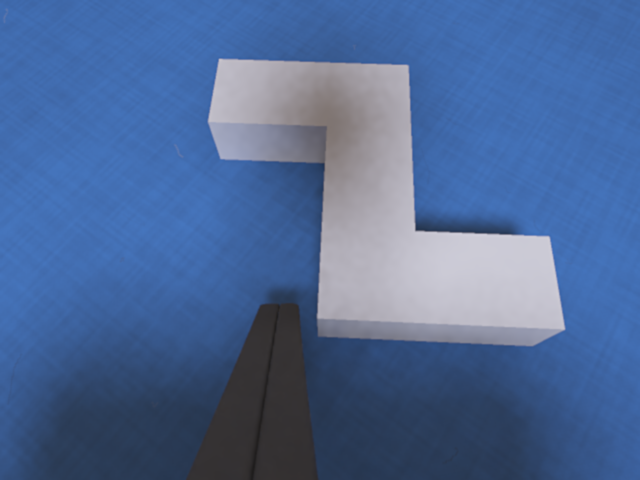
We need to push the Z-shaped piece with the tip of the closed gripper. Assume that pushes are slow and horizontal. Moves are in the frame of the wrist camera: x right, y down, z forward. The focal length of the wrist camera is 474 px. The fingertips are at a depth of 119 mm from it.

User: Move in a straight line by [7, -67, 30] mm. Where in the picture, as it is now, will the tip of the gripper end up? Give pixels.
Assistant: [310, 83]

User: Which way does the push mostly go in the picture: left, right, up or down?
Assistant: up

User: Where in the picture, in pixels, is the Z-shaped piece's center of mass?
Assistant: [365, 193]

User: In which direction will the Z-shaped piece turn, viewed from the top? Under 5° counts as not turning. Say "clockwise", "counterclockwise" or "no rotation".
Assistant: clockwise
